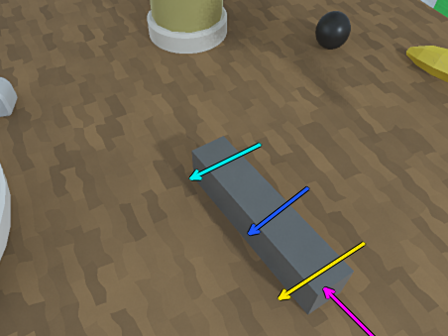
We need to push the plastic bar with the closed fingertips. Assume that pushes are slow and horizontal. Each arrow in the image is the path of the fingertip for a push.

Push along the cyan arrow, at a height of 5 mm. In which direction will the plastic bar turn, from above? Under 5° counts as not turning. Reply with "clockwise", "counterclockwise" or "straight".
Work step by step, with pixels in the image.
The push goes from [259, 144] to [191, 178].
In the image, it goes mostly left.
The center of mass is at [262, 217]. Projected to the push's height, it's at [260, 226].
The push's line passes above the center of mass.
Pushing left, above the center of mass, turns it counterclockwise.
Answer: counterclockwise
